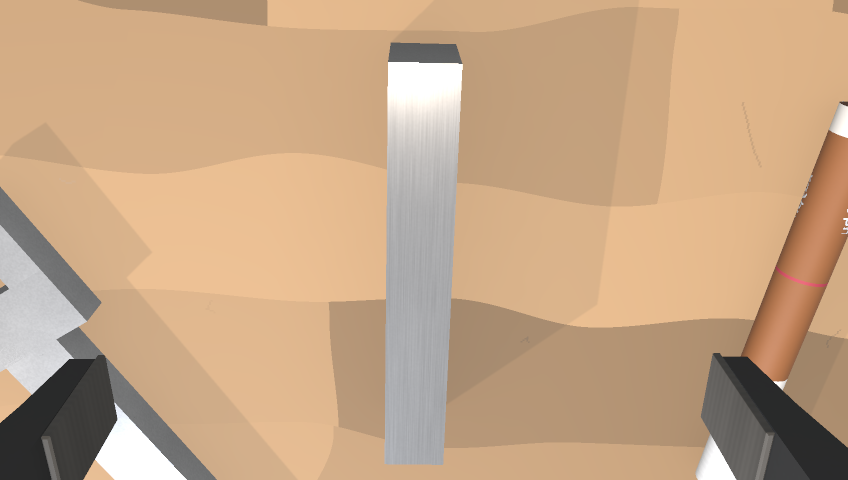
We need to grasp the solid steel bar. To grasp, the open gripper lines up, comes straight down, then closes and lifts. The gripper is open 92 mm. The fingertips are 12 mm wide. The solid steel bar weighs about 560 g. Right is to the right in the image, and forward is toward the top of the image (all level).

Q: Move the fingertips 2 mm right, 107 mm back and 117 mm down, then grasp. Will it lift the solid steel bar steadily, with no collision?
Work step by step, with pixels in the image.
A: Open fingertips: (289, 447) and (549, 446)
Their height above the table: 9 mm
Way in: clear.
Between the pads: nothing. They close 4 mm to the side of it.
Answer: No.

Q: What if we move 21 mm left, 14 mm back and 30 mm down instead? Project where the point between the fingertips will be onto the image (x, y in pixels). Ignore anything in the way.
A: (307, 356)

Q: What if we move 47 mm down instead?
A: (411, 257)

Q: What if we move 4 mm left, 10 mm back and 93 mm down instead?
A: (396, 217)

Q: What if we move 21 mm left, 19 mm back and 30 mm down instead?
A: (307, 378)
